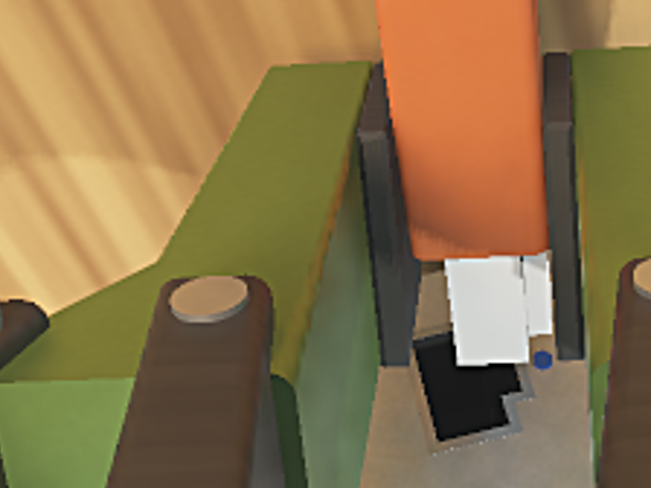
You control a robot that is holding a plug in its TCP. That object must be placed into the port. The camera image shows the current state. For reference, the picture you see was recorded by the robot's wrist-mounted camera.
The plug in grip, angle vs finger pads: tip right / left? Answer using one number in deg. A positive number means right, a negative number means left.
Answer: 0

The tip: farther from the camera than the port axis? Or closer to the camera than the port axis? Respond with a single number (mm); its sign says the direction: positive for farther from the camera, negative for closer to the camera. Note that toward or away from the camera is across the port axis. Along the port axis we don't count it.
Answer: +1

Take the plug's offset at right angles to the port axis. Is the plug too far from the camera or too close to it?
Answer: Too far from the camera, by 1 mm.

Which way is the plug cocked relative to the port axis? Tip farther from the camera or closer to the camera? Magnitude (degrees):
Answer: closer, 8 degrees

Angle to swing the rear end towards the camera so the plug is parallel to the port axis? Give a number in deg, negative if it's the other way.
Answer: +8

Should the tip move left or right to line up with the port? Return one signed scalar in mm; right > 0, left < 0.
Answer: -4

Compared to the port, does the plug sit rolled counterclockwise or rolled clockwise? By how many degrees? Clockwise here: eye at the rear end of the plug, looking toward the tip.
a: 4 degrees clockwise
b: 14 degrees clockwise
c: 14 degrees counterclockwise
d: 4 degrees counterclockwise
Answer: b
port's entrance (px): (459, 381)
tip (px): (494, 318)
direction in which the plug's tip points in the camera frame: [0.08, 0.80, 0.59]
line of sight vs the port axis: 33 degrees
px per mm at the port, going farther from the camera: 8.6
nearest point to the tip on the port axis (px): (453, 330)
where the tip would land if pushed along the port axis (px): (497, 369)
